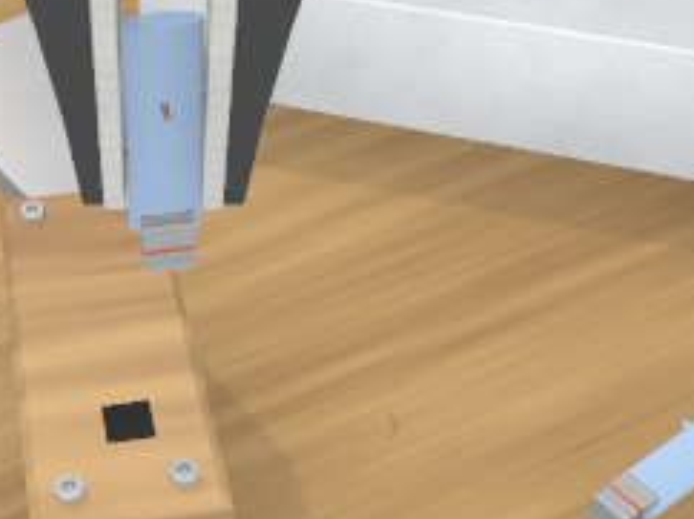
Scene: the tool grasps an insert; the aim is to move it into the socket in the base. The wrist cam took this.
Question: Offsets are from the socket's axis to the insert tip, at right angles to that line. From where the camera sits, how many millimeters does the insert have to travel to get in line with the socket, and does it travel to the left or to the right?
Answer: 5.9 mm, to the left
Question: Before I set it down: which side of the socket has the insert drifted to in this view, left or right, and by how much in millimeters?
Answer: Right, 5.9 millimeters
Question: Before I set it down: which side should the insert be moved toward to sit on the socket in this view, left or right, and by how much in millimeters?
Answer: Left, 5.9 millimeters
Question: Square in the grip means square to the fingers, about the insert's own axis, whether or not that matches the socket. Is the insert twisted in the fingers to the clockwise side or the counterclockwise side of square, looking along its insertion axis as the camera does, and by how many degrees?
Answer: the counterclockwise side, 8 degrees
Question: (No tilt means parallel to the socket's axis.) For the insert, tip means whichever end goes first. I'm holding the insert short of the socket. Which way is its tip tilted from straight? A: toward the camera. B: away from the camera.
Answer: B
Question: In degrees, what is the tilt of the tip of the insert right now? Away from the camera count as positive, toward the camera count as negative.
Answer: +7°
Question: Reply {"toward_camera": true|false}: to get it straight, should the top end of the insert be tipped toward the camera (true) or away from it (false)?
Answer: {"toward_camera": false}
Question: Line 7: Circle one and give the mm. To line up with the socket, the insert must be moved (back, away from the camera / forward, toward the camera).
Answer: Forward, toward the camera, 3.1 mm
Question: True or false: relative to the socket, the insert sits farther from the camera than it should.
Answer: True
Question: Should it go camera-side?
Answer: Yes.
